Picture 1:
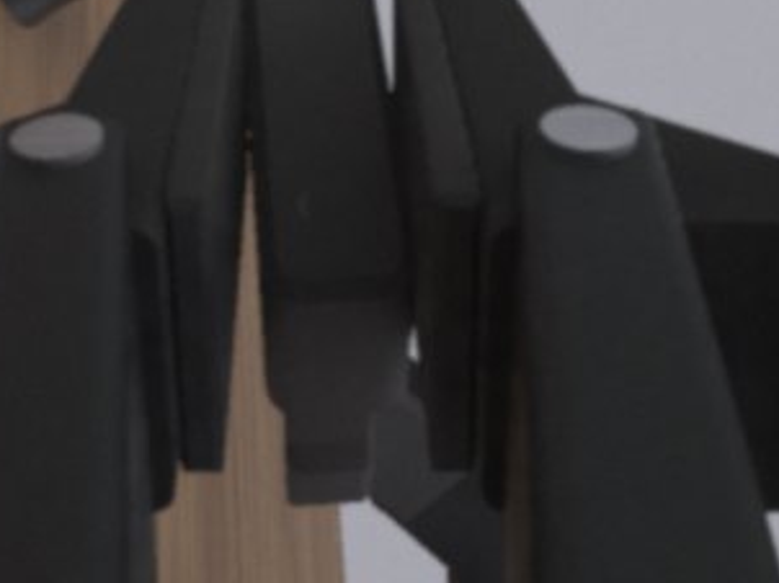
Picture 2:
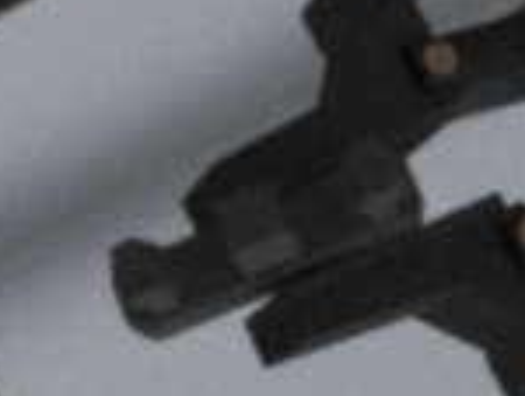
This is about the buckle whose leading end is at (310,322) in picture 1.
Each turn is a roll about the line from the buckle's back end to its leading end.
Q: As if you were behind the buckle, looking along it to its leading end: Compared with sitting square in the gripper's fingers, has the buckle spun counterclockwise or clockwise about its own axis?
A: counterclockwise
